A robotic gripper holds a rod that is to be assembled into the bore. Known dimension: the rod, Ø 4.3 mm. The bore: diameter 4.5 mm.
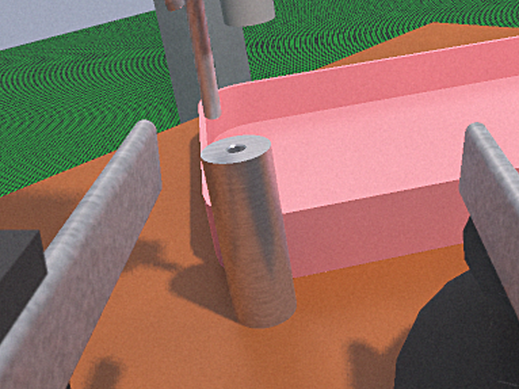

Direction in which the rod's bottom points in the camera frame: [0.07, 0.84, 0.54]
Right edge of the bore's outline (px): x=245, y=146
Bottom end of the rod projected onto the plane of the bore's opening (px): x=218, y=143
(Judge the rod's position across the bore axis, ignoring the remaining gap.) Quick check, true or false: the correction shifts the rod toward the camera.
True
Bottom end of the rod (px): x=213, y=116
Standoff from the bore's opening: 7.1 mm
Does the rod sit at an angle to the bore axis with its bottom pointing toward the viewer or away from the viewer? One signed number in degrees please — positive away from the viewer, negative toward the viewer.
+8
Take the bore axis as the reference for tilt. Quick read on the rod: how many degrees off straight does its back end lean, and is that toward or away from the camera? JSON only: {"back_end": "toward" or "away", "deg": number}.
{"back_end": "toward", "deg": 8}
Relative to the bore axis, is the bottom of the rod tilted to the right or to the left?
Left
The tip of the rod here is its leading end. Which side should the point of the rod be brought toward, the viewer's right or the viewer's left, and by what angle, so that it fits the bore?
The viewer's right, 2°
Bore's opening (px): x=235, y=148
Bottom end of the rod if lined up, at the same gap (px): x=230, y=121
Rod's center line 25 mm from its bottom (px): x=196, y=17
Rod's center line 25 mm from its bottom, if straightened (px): x=192, y=14
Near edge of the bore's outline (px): x=236, y=152
